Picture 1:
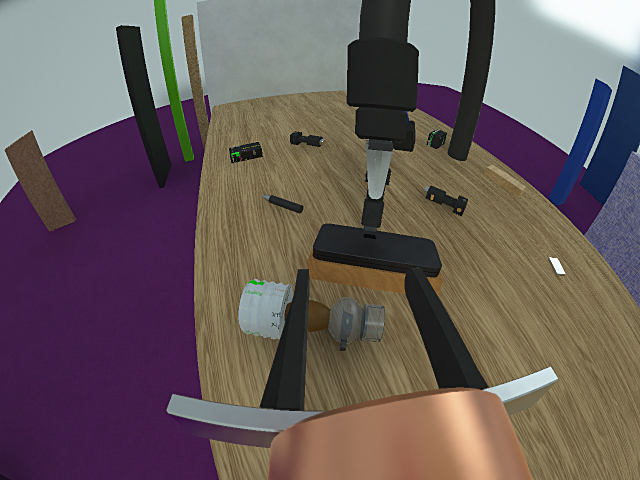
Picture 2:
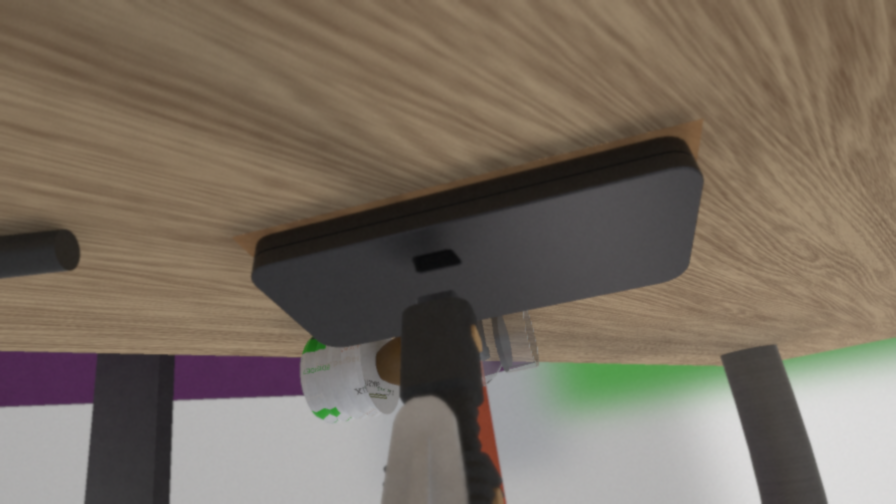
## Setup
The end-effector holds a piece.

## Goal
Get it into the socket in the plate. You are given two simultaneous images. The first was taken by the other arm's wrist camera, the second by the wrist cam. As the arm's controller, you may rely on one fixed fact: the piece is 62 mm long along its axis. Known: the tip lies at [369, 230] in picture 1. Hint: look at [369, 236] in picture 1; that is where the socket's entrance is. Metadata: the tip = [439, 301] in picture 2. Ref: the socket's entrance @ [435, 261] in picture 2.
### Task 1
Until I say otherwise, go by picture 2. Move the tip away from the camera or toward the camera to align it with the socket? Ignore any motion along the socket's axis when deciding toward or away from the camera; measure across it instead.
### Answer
Toward

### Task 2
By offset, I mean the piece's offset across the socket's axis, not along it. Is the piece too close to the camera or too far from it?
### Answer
Too far

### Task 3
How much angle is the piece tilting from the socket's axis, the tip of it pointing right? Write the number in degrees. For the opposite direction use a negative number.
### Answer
+2.3

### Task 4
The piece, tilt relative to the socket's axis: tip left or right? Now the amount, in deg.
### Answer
2.3° right

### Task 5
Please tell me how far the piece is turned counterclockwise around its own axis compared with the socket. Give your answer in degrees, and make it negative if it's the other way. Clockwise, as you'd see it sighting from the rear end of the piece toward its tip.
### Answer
0.0

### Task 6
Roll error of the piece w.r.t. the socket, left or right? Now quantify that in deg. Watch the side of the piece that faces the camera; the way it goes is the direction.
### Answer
0.0°

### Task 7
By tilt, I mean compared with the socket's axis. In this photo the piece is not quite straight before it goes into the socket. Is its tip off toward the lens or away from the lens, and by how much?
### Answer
Away from the lens, 8.9°

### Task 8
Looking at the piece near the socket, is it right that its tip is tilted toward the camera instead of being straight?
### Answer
No
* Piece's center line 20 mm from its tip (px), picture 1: [373, 210]
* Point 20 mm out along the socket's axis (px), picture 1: [372, 218]
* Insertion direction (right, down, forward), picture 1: [-0.06, 0.86, 0.51]
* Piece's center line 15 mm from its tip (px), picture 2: [440, 347]
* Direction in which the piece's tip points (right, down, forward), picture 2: [-0.04, -0.71, 0.70]
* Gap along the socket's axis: 0.010 m
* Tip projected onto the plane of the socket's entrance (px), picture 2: [436, 272]
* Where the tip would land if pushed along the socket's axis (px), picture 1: [368, 238]
